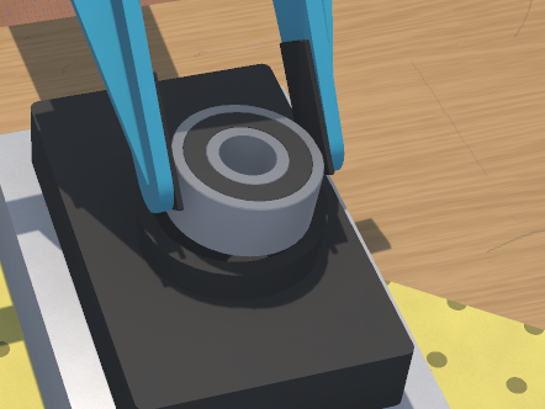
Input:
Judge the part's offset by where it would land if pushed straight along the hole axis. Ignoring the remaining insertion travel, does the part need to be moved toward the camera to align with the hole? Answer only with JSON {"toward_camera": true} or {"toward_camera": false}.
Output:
{"toward_camera": false}
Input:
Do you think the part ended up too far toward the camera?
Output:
Yes
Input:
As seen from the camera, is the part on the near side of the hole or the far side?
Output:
near
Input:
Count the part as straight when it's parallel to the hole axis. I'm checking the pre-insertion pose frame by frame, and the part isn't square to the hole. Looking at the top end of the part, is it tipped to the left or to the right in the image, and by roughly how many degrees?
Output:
To the right, about 5°
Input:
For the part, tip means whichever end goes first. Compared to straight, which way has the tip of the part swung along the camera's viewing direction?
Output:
Toward the camera
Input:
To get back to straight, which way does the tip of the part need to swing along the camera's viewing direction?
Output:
Away from the camera
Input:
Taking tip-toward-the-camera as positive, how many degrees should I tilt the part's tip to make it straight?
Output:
-3 degrees
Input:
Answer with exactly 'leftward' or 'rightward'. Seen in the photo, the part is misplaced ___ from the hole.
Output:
rightward
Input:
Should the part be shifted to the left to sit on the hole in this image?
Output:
Yes
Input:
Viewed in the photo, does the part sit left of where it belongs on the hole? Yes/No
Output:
No
